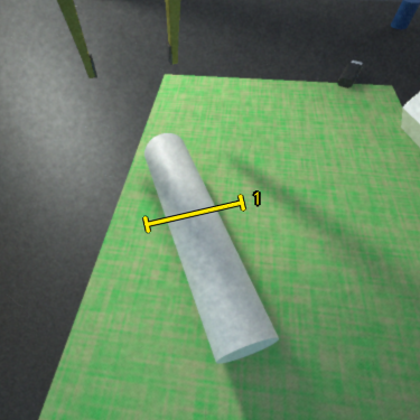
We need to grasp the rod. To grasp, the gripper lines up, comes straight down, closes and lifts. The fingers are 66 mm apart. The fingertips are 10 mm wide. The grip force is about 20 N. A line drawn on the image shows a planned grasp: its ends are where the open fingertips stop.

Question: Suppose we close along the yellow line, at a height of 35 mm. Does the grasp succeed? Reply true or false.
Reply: false
